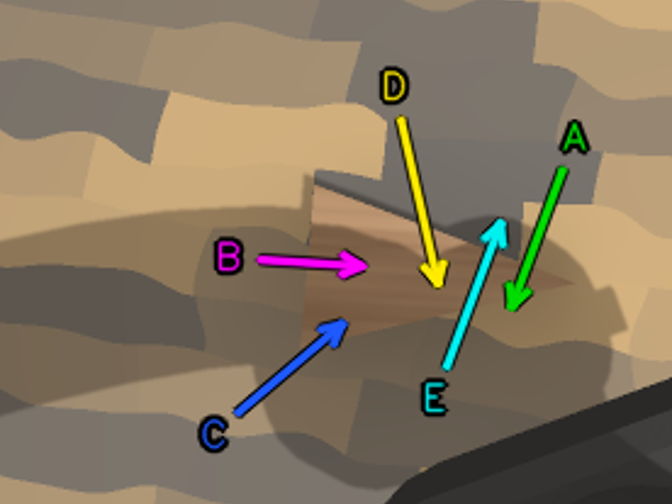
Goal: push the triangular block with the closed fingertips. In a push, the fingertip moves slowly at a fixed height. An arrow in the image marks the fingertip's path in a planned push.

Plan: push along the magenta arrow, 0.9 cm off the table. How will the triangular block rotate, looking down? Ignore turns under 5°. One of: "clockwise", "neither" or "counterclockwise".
neither
